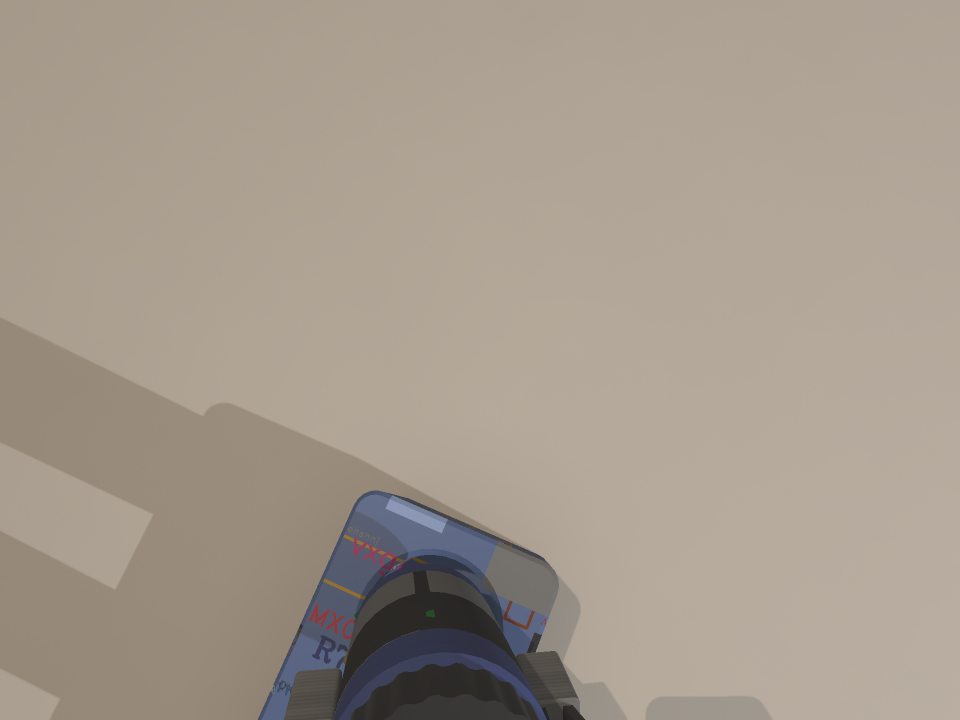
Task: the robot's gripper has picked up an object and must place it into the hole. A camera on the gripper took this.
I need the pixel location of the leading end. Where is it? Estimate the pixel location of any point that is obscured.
[423, 632]

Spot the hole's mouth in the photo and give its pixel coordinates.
[428, 626]

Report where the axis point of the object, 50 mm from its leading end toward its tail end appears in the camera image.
[434, 713]

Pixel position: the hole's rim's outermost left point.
[360, 625]

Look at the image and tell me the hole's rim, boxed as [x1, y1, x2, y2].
[360, 555, 496, 700]

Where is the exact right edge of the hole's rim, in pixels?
[496, 626]

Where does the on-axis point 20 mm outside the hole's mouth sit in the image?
[418, 637]

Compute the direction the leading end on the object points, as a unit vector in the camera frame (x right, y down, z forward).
[-0.12, 0.10, 0.99]

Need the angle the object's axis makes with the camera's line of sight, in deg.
15.7 degrees

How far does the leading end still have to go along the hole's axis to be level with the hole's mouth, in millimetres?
Can't tell exactly from nearly end-on: roughly 11 to 32 mm. A look from the side would help.

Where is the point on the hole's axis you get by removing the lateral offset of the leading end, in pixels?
[421, 634]

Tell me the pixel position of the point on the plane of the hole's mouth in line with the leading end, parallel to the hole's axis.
[430, 624]

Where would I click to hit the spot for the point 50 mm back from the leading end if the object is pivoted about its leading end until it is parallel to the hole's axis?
[388, 674]

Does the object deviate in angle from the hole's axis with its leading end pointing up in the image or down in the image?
up

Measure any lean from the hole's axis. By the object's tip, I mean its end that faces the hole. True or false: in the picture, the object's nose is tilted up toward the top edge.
True

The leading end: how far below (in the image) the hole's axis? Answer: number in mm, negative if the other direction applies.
-0.5

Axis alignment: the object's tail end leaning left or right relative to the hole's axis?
right

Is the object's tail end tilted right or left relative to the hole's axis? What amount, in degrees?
right, 9.4 degrees
